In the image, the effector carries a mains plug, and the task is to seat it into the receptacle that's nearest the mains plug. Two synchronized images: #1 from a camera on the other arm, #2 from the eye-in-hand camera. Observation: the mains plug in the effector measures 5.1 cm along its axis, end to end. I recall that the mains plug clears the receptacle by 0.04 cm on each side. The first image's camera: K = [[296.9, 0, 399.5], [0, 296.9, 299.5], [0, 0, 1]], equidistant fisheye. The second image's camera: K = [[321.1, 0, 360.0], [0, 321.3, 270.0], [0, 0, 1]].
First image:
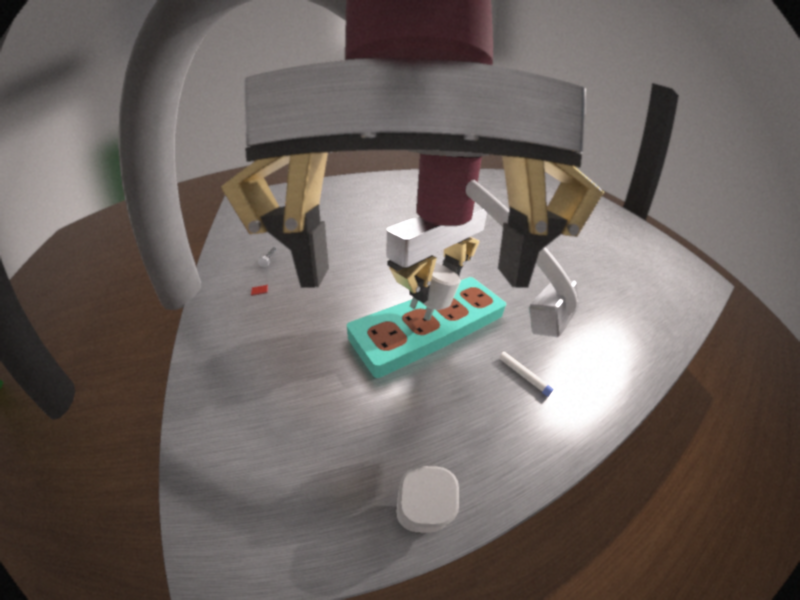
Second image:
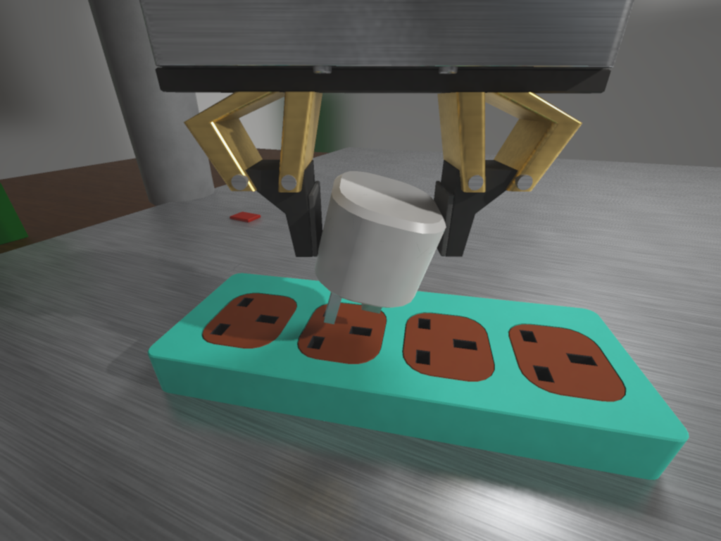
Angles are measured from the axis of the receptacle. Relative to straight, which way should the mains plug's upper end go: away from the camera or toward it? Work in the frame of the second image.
Its upper end should go away from the camera.
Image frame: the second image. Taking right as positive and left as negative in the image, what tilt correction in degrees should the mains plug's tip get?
15°
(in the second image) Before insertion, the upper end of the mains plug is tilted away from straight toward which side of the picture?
Right
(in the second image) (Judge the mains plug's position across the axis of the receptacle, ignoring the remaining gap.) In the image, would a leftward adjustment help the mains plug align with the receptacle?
Yes
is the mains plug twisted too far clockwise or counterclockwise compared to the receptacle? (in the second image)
counterclockwise
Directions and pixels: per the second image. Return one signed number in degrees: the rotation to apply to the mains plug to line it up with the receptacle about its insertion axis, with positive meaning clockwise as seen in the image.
12
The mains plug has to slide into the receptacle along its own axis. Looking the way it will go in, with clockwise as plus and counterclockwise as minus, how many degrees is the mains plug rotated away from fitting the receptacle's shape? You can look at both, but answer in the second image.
-12°
